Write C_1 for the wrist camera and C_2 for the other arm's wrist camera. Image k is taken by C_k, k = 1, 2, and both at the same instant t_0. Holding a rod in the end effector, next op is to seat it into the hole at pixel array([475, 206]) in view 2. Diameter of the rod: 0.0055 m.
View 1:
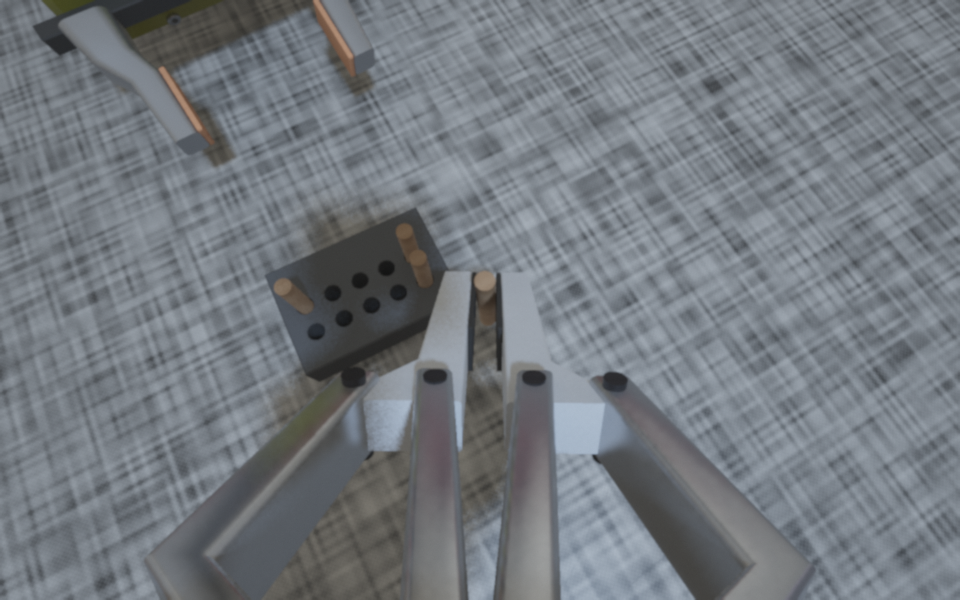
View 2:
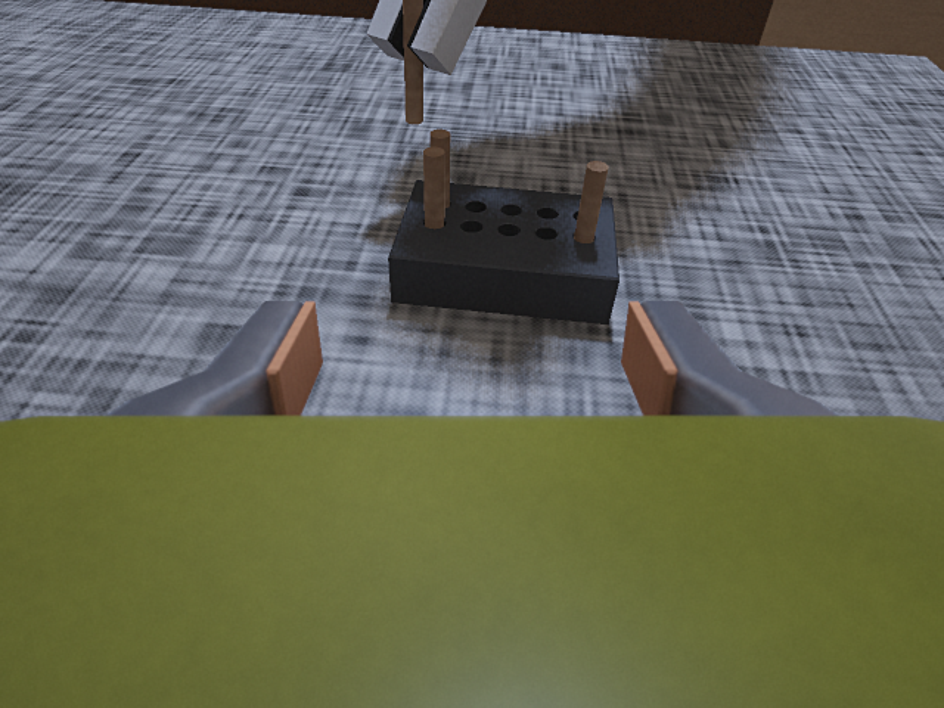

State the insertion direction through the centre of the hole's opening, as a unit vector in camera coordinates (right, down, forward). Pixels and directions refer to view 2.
[-0.03, 0.71, 0.70]
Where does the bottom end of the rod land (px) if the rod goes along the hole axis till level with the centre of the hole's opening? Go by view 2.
(415, 157)
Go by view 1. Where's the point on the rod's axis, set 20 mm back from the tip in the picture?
(486, 298)
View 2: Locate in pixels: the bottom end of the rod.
(414, 120)
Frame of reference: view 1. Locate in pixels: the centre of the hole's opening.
(398, 292)
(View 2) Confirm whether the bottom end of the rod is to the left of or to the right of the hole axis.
left
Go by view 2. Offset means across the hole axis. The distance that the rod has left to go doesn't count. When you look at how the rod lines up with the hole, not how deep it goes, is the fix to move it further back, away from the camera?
No
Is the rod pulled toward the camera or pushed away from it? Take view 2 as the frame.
pushed
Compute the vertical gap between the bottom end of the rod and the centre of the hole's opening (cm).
1.24 cm
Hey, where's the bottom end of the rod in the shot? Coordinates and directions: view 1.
(488, 317)
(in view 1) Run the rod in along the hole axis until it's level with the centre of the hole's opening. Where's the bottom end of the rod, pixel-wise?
(487, 327)
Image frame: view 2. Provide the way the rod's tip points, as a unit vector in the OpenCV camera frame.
[-0.06, 0.69, 0.72]
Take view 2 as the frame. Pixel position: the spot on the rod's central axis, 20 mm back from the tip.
(413, 53)
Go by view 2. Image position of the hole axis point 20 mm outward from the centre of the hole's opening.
(478, 141)
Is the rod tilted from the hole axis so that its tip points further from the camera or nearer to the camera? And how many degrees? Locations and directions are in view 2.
further, 2°
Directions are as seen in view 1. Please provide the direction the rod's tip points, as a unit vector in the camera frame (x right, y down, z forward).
[0.02, 0.31, 0.95]
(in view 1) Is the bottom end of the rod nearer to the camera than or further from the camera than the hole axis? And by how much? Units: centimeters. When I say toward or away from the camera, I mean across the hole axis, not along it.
nearer, 2.10 cm
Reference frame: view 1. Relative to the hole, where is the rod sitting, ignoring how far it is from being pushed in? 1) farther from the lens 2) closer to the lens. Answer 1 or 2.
2
